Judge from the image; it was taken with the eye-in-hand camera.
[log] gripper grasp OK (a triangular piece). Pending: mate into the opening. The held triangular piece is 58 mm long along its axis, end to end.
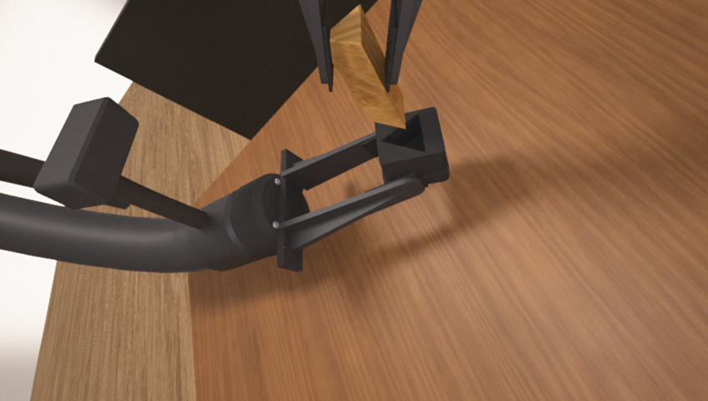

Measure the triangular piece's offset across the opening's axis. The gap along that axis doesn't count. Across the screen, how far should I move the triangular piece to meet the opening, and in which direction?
5.2 mm to the right
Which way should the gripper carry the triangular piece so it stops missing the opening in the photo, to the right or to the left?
It should carry it to the right.
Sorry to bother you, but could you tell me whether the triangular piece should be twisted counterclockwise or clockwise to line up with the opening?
Counterclockwise
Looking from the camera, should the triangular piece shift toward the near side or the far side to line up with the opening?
Near side
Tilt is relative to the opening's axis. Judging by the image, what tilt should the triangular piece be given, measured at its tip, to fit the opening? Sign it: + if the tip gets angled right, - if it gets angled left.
-9.5°
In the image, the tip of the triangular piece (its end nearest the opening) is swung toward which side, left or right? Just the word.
right
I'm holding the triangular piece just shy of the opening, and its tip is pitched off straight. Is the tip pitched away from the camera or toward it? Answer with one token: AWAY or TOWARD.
AWAY
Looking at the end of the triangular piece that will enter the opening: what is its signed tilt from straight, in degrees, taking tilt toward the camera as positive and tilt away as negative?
-2.6°
